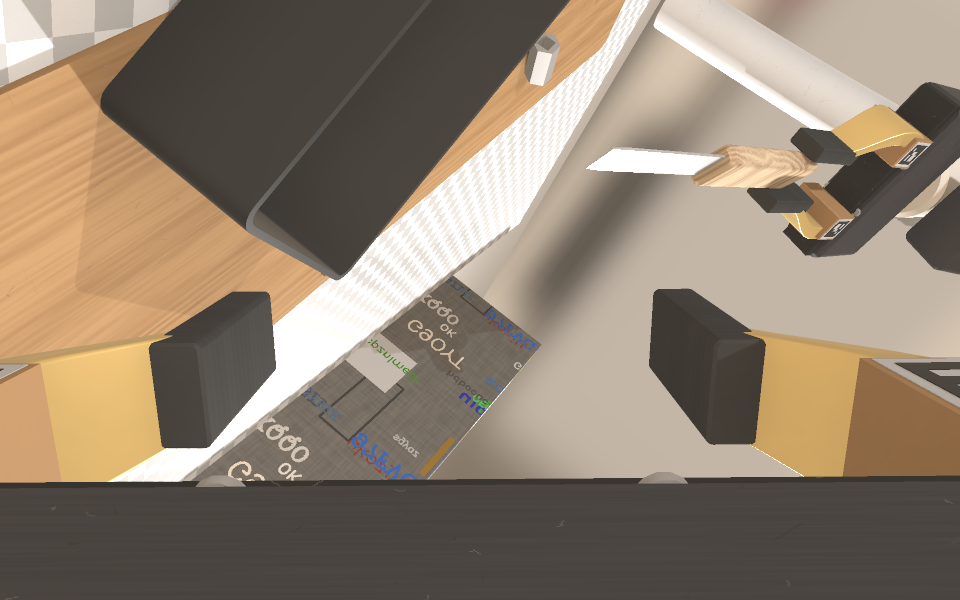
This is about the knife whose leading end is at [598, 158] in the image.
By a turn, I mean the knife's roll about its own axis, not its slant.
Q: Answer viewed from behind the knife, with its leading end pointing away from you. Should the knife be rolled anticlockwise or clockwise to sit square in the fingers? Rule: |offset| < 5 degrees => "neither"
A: Clockwise
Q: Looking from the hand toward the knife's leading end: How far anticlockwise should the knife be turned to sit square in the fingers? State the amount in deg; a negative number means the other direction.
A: -24
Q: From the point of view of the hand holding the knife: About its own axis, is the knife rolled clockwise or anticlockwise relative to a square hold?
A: Anticlockwise
